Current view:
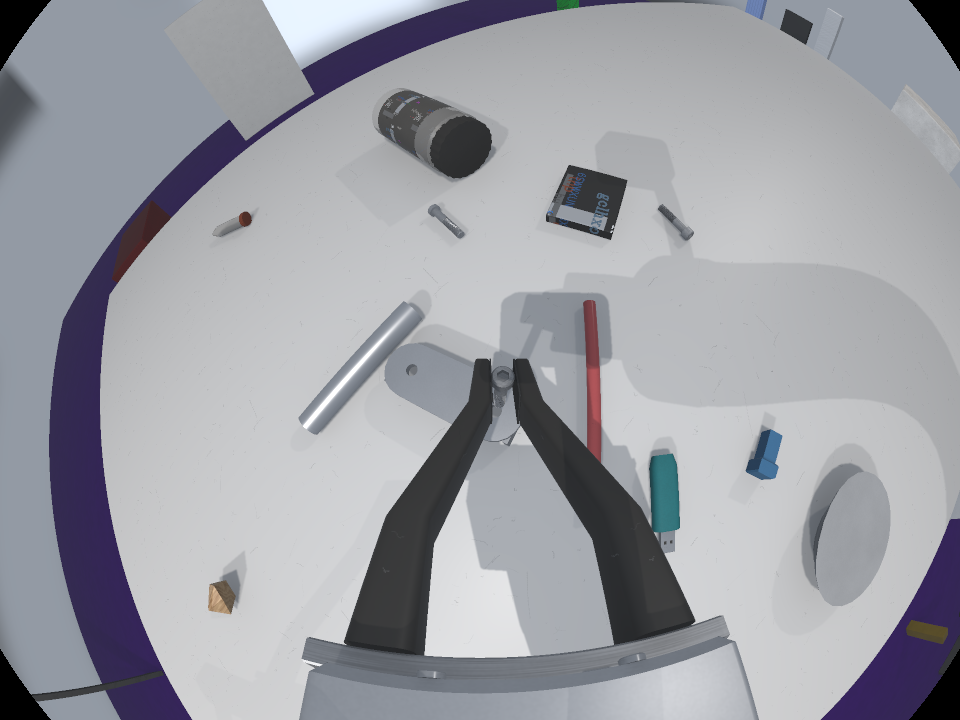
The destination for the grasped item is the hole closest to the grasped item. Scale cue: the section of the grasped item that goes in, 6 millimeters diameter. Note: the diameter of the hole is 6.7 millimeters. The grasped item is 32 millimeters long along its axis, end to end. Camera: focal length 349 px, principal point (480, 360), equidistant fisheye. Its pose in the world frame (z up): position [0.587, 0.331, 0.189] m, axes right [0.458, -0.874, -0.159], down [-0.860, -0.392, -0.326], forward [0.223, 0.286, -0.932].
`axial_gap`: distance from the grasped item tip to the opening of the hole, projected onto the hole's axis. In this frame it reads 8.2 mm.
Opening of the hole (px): (495, 411)
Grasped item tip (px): (499, 402)
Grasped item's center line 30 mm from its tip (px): (502, 377)
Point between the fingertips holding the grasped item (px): (501, 371)
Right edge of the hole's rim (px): (501, 410)
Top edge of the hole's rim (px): (495, 404)
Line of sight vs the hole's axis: 13°
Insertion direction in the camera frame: [0.16, 0.33, 0.93]
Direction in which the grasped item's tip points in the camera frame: [0.00, 0.44, 0.90]
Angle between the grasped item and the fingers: 56°
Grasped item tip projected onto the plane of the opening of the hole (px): (500, 405)
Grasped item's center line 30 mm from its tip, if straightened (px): (490, 386)
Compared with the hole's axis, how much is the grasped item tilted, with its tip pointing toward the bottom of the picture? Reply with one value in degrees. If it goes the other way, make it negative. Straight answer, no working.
7
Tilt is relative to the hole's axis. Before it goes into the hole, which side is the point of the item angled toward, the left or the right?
It's angled toward the left.
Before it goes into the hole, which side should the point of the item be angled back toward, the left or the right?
It should be angled back toward the right.
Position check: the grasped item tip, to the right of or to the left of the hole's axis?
Right
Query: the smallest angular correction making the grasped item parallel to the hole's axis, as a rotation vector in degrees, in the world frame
[-5, -10, 0]
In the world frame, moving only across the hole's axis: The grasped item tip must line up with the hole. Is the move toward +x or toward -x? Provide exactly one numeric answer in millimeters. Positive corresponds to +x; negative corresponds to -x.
-3.6
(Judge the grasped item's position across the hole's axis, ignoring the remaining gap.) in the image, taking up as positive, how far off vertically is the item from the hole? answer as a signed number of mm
+2.6 mm
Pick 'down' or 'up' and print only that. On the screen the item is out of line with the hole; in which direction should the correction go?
down
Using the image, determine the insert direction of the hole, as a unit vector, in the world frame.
[0.00, 0.00, -1.00]
